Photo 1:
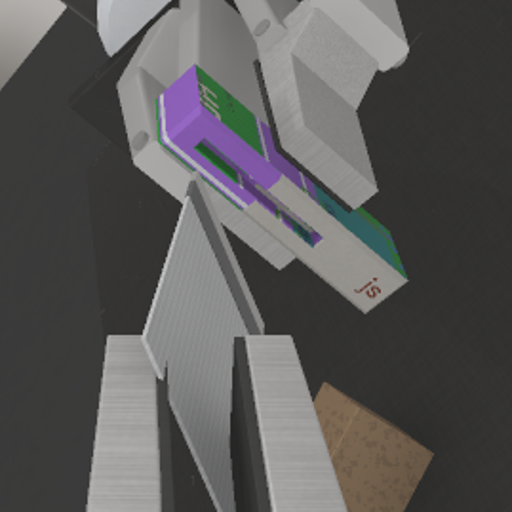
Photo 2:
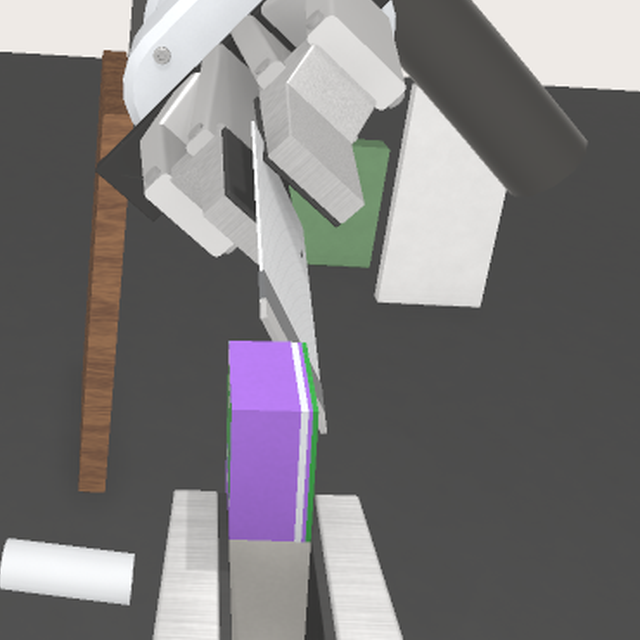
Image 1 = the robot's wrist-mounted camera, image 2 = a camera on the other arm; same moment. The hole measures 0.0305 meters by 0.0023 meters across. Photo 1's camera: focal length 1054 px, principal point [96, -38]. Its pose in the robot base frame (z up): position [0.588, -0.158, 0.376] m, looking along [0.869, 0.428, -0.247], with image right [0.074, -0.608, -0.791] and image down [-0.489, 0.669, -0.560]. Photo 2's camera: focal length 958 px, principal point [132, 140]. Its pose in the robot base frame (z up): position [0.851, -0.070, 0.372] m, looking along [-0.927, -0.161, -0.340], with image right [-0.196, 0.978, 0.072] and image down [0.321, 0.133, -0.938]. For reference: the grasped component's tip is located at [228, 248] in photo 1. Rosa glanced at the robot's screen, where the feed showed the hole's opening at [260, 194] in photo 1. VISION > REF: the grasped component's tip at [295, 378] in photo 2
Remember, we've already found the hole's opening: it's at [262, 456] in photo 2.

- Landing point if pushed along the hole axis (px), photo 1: [221, 200]
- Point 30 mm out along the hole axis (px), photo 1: [284, 309]
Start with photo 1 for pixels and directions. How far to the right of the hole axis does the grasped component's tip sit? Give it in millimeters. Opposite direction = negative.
-7.0
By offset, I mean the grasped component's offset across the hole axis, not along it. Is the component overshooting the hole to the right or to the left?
left
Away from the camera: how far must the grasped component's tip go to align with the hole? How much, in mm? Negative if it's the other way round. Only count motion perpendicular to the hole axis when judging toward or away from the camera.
-0.1
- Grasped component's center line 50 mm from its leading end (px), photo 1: [190, 440]
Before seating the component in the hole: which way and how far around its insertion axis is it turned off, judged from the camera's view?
clockwise 22°
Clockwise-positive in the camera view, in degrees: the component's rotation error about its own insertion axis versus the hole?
22°
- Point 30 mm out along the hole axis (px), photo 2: [252, 341]
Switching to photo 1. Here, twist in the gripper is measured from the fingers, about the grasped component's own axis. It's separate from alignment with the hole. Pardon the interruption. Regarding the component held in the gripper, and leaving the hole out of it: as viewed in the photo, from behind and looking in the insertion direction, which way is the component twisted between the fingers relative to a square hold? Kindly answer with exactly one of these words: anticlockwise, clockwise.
anticlockwise
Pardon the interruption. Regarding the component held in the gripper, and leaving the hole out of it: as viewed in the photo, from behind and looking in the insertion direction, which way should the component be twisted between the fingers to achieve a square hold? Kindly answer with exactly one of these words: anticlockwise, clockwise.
clockwise
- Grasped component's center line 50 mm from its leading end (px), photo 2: [278, 179]
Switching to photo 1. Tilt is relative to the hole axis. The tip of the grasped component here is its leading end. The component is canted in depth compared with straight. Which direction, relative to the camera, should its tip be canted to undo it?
Toward the camera
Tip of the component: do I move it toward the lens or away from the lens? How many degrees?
Toward the lens, 12°
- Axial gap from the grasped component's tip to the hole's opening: 13.7 mm
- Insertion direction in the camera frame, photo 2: [-0.07, 0.37, -0.93]
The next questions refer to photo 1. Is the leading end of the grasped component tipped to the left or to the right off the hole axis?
Right
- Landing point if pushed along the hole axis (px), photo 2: [304, 435]
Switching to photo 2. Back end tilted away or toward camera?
toward
